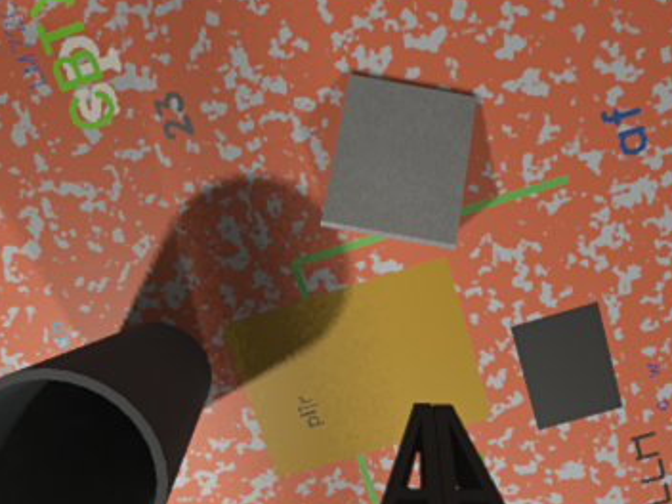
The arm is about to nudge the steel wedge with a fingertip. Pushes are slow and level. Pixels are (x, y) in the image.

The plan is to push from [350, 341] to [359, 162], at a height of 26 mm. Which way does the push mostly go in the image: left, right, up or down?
up

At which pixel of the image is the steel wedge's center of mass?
[396, 180]

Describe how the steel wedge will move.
It slides, and turns clockwise by about 30° (seen from above).
